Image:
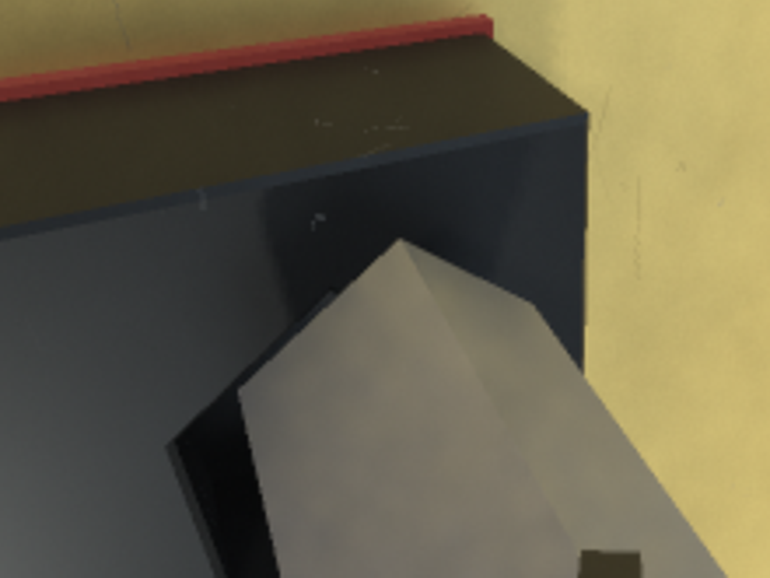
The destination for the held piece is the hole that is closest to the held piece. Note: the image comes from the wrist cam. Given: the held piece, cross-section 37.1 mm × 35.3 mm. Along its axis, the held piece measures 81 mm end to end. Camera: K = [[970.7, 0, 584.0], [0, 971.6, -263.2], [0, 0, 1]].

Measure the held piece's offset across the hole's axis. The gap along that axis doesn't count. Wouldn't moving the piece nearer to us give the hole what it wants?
No
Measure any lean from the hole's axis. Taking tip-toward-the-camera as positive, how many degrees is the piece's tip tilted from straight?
3 degrees
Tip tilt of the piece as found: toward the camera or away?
As found, the tip is tilted 3° toward the camera.
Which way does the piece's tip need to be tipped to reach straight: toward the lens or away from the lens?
Away from the lens, by 3°.
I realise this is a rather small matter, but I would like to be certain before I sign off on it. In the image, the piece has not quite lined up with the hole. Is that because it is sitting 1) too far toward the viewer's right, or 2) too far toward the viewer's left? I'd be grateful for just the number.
1
